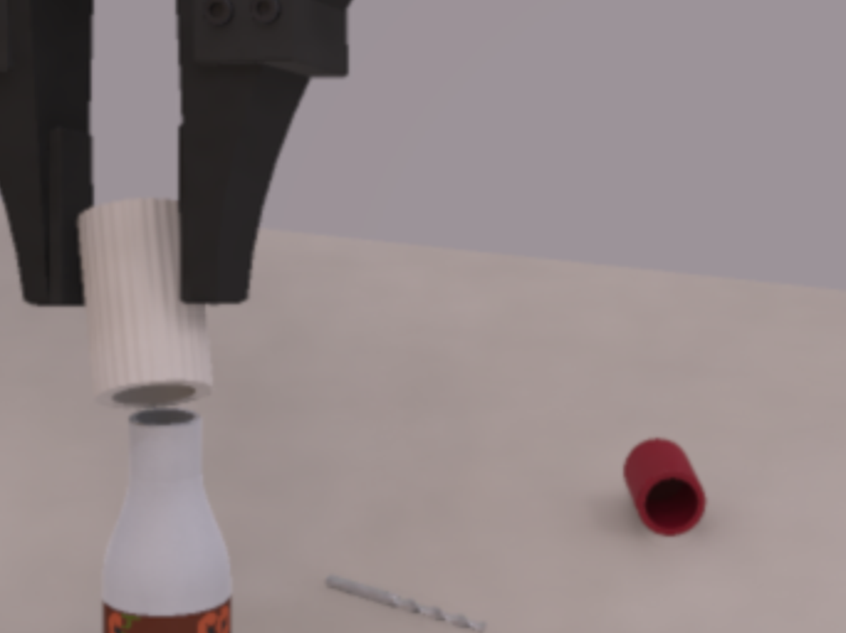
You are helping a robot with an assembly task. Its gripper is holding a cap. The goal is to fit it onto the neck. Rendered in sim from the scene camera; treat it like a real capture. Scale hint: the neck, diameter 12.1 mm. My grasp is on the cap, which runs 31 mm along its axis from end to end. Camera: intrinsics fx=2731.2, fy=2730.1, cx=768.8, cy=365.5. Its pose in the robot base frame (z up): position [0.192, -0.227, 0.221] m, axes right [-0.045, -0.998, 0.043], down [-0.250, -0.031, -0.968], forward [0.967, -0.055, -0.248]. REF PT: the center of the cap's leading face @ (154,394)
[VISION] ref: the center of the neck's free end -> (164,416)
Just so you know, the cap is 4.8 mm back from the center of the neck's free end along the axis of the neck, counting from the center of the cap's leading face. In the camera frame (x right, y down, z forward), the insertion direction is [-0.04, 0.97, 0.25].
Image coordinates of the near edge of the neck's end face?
(165,426)

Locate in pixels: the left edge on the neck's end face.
(128,417)

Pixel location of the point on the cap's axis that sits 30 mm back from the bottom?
(137,223)

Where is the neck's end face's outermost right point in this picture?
(201,416)

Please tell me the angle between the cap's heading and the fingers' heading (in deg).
14.6°

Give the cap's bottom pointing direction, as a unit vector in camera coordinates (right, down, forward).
[0.14, 0.97, -0.22]

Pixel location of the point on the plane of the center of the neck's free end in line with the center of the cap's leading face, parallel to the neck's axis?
(154,422)

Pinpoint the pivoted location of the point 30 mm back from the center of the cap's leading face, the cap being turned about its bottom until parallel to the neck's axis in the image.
(151,219)

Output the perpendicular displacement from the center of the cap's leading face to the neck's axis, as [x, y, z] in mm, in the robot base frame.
[3.5, -1.2, 0.0]

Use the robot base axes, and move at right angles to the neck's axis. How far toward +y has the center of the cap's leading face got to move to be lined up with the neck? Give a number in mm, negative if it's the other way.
-1

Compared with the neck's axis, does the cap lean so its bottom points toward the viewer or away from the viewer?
Toward

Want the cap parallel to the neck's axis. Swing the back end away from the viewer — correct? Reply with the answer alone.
No

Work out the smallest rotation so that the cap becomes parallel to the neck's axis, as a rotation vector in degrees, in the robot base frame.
[9, -27, 0]

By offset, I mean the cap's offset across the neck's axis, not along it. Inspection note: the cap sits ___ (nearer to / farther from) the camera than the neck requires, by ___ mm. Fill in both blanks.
Nearer to, 3 mm

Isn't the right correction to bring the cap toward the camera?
No

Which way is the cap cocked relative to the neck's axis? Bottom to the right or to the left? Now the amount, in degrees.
Right, 4.5°

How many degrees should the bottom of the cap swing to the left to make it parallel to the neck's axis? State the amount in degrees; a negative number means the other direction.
4.5

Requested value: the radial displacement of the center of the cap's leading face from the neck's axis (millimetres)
4 mm
